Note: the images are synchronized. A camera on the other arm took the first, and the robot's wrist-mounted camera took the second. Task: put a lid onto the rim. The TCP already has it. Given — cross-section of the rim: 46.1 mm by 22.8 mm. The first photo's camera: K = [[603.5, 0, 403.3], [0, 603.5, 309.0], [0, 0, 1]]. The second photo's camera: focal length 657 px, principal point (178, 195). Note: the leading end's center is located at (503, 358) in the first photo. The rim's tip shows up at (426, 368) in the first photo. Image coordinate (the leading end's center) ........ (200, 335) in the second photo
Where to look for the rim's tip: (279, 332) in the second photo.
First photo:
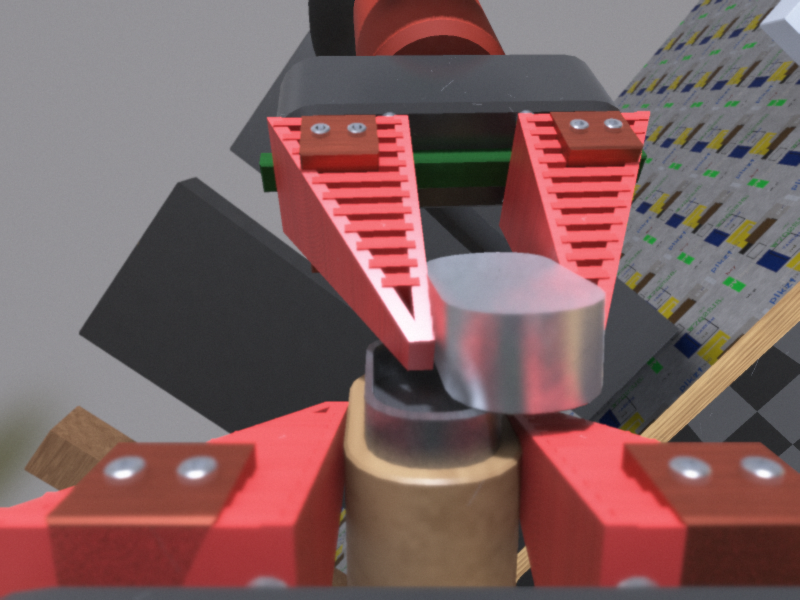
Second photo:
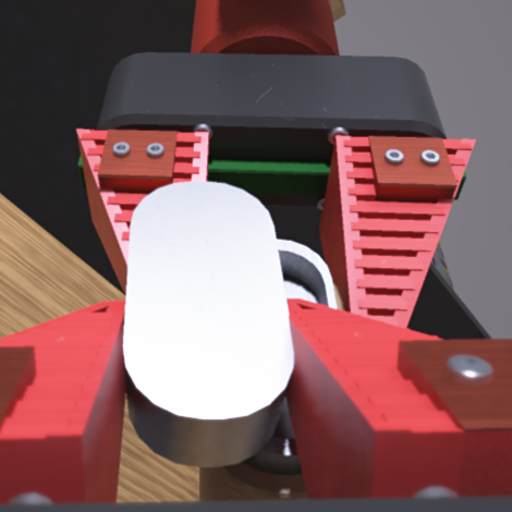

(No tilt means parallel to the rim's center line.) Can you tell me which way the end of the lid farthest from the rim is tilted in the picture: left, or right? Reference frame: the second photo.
Right

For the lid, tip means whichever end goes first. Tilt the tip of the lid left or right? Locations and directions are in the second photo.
Right

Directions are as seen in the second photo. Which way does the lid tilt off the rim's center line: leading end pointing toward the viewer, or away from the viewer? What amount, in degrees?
Toward, 2°

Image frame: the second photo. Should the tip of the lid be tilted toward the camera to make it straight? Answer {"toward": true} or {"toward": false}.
{"toward": false}

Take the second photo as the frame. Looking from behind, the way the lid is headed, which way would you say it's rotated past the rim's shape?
Counterclockwise.

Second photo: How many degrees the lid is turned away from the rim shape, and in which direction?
2° counterclockwise

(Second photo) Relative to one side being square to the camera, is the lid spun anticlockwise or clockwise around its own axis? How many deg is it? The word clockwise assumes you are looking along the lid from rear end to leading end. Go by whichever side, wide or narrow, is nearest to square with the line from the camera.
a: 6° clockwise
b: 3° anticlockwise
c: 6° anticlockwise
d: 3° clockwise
c

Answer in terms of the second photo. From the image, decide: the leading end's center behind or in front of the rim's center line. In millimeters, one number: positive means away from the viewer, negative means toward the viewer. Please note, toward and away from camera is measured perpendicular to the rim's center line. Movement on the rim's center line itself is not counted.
-3.0

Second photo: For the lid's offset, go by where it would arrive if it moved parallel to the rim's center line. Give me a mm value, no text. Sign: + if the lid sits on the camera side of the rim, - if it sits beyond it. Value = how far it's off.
3.0

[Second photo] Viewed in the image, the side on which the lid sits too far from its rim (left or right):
Left

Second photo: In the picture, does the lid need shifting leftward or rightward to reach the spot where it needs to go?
It needs shifting rightward.
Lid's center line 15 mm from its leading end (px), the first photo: (502, 281)
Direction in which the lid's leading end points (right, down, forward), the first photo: [0.05, 0.96, 0.27]
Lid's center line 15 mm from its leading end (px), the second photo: (205, 283)
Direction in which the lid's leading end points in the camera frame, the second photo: [-0.03, 0.73, 0.69]
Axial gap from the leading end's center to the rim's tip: 1.3 mm
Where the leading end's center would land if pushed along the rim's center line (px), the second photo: (200, 339)
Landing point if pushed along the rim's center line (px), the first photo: (502, 365)
